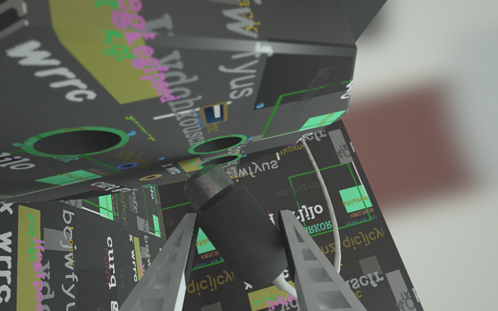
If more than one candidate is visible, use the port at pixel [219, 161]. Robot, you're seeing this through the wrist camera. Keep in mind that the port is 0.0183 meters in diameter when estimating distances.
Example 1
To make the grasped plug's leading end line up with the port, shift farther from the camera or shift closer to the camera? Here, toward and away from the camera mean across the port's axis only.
Farther
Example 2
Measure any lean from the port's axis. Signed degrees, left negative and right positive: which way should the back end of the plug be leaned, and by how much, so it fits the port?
-23°
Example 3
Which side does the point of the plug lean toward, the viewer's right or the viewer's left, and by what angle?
The viewer's left, 23°
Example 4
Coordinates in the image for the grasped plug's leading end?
(198, 174)
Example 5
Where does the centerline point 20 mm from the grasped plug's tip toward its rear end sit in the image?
(229, 214)
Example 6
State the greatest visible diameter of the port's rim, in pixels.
38
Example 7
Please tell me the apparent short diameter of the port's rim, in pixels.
7
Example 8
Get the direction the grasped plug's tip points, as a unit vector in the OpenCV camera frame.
[-0.61, -0.78, 0.13]
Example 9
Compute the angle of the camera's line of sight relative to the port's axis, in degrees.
80
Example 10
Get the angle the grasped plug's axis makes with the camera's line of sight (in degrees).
80
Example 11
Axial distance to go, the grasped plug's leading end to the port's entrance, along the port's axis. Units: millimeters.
7.2 mm
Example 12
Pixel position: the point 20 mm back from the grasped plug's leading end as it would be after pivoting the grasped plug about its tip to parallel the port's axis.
(209, 224)
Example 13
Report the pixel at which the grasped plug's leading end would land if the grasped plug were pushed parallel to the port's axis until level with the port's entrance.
(194, 156)
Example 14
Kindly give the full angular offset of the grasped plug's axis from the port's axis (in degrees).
24
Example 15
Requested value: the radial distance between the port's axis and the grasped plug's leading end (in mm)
24.1
